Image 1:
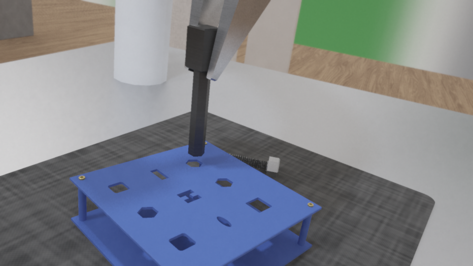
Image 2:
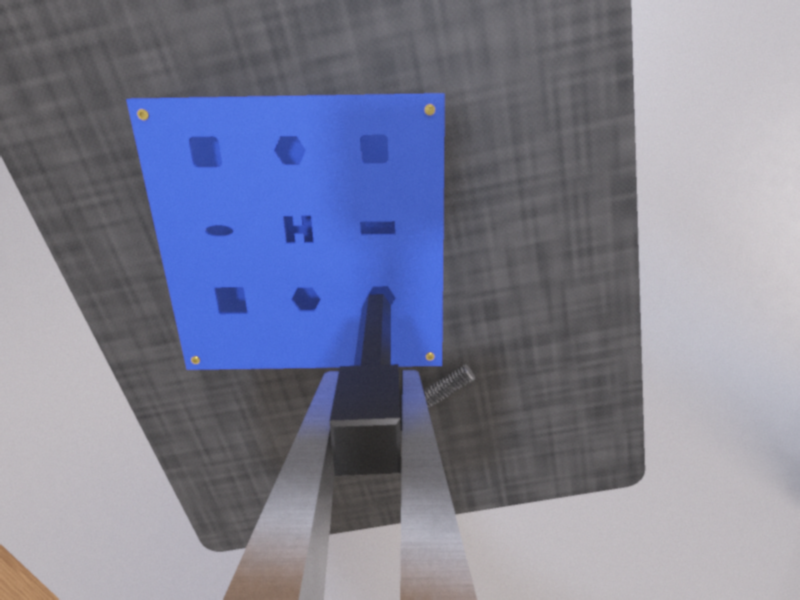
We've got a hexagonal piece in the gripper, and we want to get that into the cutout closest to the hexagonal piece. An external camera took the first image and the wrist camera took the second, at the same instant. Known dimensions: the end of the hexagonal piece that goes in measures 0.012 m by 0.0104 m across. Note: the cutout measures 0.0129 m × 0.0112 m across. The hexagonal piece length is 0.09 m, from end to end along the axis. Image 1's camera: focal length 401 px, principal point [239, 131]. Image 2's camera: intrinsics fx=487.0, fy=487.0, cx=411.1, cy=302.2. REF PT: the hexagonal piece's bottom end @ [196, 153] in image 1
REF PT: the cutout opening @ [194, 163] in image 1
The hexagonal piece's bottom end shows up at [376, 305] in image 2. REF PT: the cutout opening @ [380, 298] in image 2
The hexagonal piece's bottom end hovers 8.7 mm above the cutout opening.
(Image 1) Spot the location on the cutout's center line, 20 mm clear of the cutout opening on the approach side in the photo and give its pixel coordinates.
[196, 138]

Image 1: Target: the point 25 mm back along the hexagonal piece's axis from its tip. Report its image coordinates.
[198, 121]

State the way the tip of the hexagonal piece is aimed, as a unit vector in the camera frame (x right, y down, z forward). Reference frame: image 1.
[-0.11, 0.92, 0.37]

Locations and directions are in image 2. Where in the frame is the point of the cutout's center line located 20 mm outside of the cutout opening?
[378, 317]

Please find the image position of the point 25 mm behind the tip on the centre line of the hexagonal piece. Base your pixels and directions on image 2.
[374, 332]

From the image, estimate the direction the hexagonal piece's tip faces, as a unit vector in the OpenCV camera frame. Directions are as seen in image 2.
[-0.04, -0.39, 0.92]

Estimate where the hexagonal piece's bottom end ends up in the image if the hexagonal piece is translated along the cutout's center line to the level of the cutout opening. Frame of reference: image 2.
[377, 297]

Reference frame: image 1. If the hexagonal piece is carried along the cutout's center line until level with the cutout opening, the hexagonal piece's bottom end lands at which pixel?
[195, 164]

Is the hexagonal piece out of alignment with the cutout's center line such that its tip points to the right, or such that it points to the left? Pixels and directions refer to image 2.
left

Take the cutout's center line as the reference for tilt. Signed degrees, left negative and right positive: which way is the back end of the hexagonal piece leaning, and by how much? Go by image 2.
+2°

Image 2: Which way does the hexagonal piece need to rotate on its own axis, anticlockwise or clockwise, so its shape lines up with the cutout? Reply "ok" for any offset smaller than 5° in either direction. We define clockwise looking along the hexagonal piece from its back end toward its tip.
ok

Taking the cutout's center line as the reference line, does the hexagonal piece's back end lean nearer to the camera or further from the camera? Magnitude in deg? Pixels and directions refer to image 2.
0°

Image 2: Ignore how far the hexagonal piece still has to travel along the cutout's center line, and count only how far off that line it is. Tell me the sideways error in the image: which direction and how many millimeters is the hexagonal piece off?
Left, 1.4 mm

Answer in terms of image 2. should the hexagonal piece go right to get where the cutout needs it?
yes

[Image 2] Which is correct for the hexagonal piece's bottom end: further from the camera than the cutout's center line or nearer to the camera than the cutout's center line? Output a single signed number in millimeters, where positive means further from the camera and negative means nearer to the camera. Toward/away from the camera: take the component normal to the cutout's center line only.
-0.1

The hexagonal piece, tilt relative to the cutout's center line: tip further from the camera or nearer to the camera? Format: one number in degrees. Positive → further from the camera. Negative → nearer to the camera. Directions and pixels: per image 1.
-1

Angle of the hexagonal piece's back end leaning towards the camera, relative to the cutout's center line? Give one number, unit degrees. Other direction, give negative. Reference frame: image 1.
-1
